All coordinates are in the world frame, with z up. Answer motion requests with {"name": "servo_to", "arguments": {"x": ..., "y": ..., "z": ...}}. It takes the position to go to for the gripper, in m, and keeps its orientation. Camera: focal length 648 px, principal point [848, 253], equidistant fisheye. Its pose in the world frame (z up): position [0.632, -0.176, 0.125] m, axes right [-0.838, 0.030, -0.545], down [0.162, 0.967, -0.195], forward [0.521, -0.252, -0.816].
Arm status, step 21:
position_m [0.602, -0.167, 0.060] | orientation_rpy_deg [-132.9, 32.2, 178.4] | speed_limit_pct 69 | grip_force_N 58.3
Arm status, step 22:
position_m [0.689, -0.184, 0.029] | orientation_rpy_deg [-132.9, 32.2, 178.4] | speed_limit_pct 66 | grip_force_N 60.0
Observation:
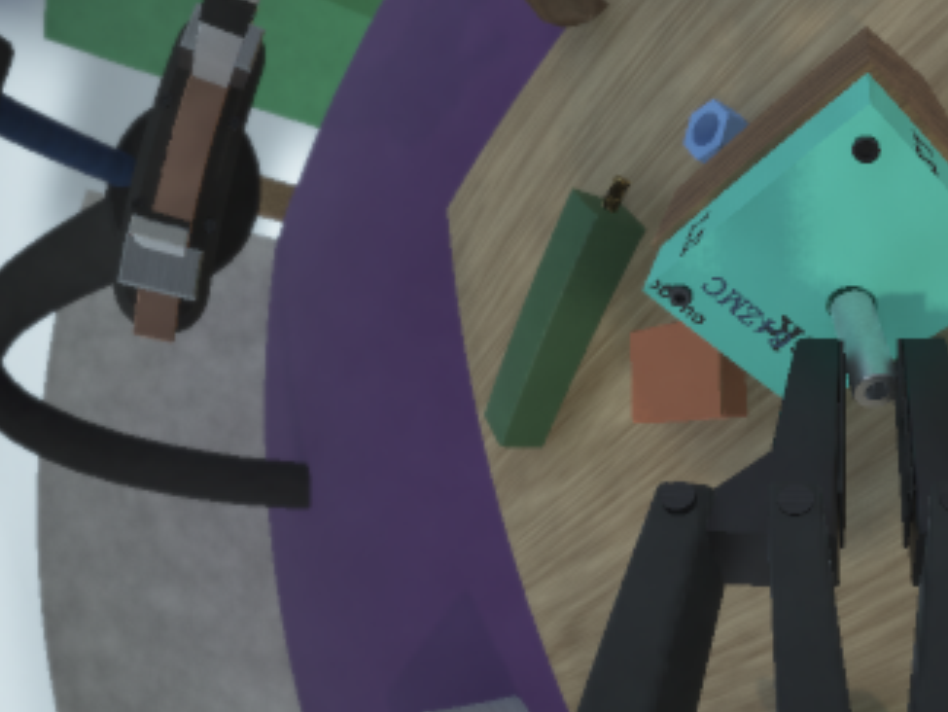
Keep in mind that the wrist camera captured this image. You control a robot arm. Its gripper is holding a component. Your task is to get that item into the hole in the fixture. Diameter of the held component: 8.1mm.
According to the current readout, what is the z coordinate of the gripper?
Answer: 0.029 m
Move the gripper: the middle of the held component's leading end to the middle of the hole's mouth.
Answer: {"name": "servo_to", "arguments": {"x": 0.690, "y": -0.185, "z": 0.028}}
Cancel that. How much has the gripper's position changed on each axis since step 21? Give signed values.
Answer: [0.087, -0.017, -0.031]
